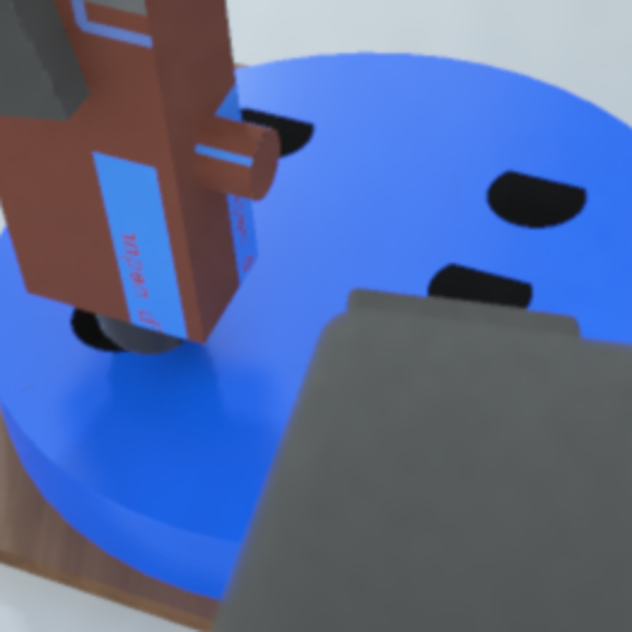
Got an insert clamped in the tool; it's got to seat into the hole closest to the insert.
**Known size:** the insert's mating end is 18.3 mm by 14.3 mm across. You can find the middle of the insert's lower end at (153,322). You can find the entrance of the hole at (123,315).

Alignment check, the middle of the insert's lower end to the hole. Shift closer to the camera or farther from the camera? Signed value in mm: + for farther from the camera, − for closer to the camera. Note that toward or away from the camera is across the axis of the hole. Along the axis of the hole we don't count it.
5
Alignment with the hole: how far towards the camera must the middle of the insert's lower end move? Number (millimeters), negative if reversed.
-5
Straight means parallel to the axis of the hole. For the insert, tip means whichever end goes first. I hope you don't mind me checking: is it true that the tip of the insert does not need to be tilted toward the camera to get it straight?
No
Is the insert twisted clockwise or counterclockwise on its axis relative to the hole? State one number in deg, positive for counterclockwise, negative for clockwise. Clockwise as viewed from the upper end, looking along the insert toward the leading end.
1.8
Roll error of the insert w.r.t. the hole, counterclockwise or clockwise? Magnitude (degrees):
Counterclockwise, 1.8 degrees
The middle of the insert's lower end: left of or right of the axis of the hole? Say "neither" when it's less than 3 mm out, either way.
Right
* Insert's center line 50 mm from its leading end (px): (103,85)
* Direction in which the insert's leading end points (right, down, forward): [0.02, 0.54, 0.84]
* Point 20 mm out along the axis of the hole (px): (102,225)
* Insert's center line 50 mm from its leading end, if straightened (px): (100,71)
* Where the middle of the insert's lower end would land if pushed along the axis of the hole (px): (154,329)
